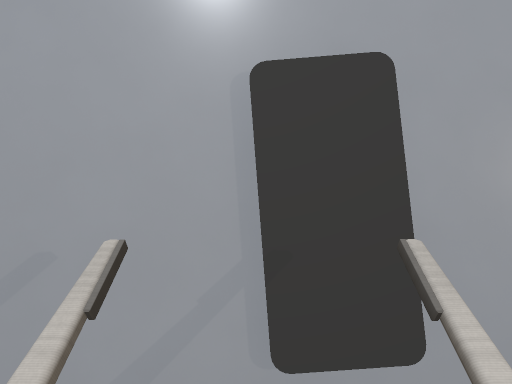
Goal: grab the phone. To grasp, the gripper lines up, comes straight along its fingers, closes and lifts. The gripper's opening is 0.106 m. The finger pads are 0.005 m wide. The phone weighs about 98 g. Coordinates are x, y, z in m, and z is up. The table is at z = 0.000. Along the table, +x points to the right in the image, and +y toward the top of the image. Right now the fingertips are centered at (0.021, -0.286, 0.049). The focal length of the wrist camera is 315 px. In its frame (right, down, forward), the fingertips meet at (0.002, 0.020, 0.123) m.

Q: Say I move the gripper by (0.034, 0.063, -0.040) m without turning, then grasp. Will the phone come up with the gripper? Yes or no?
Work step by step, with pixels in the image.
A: Open fingertips: (225, 117) and (426, 116)
Their height above the table: 0.009 m
Way in: clear.
The fingers overlap it by 0.003 m from their tips.
Width at the pads: 0.077 m
Once gripped, the pads press on it about 5° from head-on.
Weight: about 98 g
Center of mass: (332, 207)
The pads can hold that.
Answer: Yes

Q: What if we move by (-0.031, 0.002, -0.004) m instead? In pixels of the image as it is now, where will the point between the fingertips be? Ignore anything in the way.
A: (185, 237)

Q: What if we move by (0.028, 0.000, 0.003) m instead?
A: (335, 243)

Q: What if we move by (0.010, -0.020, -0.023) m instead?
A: (282, 282)

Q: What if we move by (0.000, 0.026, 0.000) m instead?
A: (261, 176)
